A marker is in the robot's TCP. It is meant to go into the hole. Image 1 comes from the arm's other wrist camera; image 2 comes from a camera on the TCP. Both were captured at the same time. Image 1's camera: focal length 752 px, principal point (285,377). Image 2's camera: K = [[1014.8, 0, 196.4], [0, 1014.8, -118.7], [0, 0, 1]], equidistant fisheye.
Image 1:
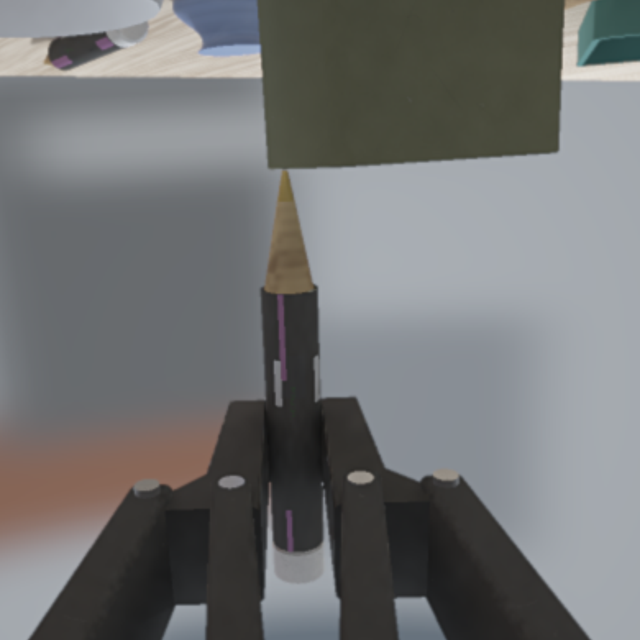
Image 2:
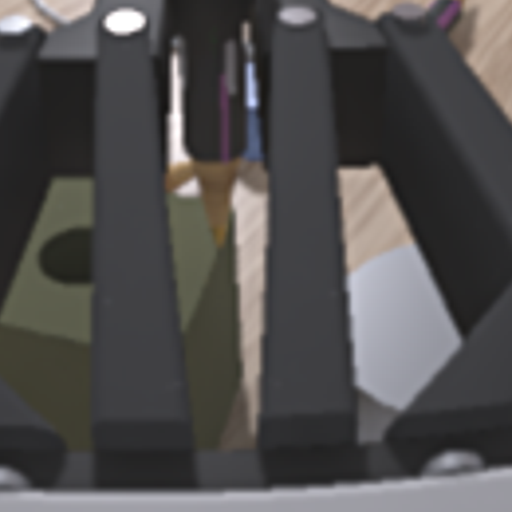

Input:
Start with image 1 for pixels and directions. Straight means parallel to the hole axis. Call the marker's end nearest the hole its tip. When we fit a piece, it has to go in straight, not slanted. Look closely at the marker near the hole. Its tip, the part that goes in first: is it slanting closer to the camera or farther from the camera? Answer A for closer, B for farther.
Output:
A
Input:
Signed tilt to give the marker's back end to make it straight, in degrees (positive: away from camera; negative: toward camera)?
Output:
-3°
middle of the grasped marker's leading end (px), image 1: (284,170)
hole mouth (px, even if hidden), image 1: (421,160)
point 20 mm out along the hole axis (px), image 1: (422,256)
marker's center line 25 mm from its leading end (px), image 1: (289,286)
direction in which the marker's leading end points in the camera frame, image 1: [-0.04, -0.94, -0.33]
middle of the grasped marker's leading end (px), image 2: (218,244)
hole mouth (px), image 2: (80,255)
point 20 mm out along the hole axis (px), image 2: (68,182)
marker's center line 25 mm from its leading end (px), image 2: (215,147)
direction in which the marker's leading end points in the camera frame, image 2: [0.04, 0.94, 0.33]
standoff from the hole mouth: 0.2 mm
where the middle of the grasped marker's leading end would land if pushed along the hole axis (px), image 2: (218,245)
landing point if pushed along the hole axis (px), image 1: (284,169)
